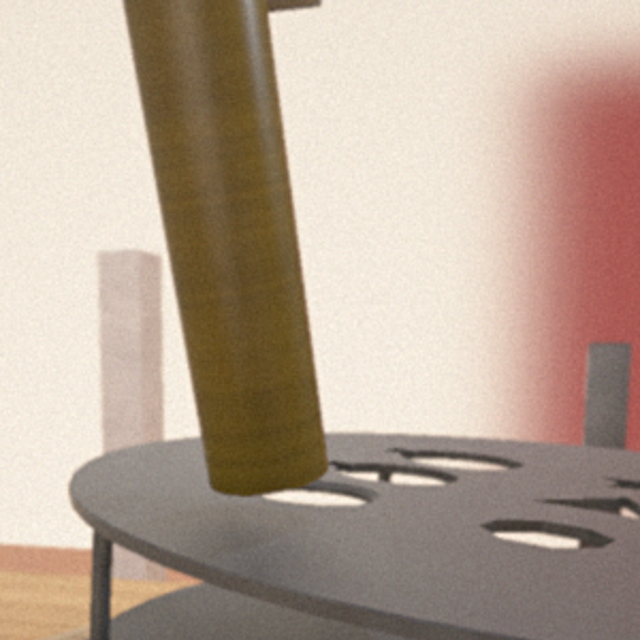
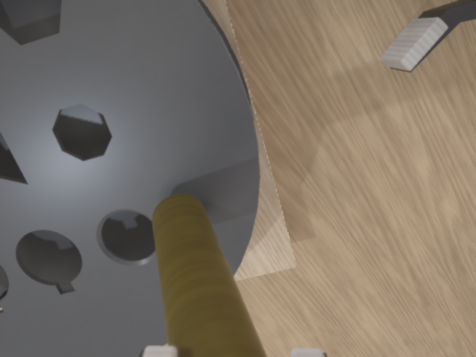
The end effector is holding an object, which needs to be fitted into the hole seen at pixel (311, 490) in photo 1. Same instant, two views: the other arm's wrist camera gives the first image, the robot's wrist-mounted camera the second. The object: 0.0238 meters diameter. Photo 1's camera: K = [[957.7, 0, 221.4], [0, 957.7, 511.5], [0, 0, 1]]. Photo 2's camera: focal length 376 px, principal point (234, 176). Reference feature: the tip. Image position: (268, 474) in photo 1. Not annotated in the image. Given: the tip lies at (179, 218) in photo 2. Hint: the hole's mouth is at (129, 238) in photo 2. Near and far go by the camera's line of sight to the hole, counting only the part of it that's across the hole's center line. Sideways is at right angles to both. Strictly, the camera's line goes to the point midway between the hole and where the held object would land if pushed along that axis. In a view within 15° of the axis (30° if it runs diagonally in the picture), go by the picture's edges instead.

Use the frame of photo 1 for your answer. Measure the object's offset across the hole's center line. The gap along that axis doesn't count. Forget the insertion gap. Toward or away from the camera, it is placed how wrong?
Too much toward the camera

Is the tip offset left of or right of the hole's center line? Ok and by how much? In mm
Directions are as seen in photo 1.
Left, 9 mm

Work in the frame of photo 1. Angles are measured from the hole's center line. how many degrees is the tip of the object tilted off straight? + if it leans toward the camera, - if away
-10.0°

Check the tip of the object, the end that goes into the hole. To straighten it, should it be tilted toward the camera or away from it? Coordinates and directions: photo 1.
Toward the camera

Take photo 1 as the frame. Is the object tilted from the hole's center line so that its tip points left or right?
Right
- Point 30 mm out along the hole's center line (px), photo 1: (322, 357)
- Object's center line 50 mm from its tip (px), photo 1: (227, 212)
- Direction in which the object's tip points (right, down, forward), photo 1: [0.16, 0.92, 0.35]
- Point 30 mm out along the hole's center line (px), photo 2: (109, 277)
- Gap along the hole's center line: 8 mm
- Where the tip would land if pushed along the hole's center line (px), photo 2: (181, 210)
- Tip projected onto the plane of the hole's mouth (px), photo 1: (266, 512)
